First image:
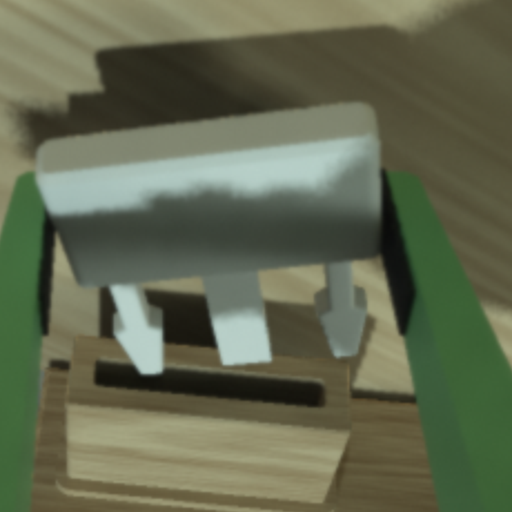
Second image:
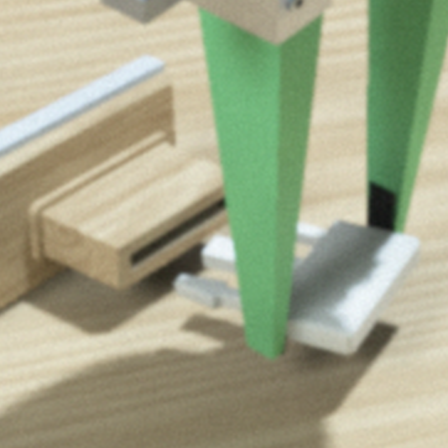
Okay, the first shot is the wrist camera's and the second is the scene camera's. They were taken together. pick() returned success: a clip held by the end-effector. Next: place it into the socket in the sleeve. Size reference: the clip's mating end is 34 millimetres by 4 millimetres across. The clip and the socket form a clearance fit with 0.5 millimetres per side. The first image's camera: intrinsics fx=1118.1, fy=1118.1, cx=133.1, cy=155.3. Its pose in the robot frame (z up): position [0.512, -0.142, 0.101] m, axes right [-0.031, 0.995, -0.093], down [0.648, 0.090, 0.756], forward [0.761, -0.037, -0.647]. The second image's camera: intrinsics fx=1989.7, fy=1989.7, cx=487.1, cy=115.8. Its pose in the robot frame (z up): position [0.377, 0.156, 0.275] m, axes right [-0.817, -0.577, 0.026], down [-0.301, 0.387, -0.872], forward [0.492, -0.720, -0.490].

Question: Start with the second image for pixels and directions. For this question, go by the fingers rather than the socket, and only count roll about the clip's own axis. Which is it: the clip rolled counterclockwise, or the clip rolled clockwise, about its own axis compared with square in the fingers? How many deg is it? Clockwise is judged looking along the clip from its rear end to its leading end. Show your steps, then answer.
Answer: Across its leading end, its midline runs from (207,243) to (209,257)
Square in the fingers, that would run from (207,243) to (209,257)
So it's rolled about 0°
=> 0 degrees

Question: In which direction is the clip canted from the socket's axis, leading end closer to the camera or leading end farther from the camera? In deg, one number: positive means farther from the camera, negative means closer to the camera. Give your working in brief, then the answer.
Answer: Leading end at (208,250)
30 mm back along its center line: (323,279)
If it were straight, that would be at (307,295)
The difference has a component of 10.5 px farther from the camera
At about 2.35 px/mm, that's 10.5 / 2.35 = 4.5 mm
Its rear end leans asin(4.5 / 30) = 9° that way, so its leading end points closer to the camera
=> -9

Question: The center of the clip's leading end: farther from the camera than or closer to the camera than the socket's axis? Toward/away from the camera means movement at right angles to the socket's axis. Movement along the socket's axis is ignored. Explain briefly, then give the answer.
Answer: The second image: leading end at (208,250), socket at (182,231)
The first image: leading end at (246,352), socket at (209,382)
Let g be the gap along the axis, d the offset away from the second image's camera, and s the offset downward in the second image
s ≈ 1.6 mm
In the second image it looks 7.4 mm out along the axis: 0.81 g + 0.59 d = 7.4
In the first image it looks 4.4 mm across the axis (right is positive): -0.81 d + 0.59 s = 4.4
Solving: g = 12.2 mm, d = -4.3 mm
=> Closer

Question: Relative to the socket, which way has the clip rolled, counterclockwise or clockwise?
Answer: Counterclockwise

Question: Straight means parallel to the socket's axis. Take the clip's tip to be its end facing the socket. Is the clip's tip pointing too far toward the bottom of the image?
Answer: Yes

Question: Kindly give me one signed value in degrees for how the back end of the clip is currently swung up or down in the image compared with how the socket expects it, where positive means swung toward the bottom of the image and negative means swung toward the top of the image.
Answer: -9°

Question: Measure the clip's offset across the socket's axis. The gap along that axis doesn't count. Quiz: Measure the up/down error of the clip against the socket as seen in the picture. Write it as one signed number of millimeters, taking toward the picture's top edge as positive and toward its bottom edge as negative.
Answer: -1.6 mm

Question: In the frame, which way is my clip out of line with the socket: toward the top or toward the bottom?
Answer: bottom
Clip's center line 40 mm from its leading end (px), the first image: (208,173)
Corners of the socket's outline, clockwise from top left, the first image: (95,356), (325,379), (326,408), (92,385)
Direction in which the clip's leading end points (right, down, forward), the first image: [0.18, 0.64, 0.75]
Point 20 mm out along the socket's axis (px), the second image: (245,259)
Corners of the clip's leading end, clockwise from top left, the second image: (239,207), (241,220), (176,295), (174,281)
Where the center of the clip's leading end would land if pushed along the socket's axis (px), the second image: (169,233)
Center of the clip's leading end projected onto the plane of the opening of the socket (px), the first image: (237,395)

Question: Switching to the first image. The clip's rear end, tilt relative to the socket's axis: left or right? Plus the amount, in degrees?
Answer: Left, 12 degrees

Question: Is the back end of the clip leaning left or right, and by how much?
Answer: Left, 12°
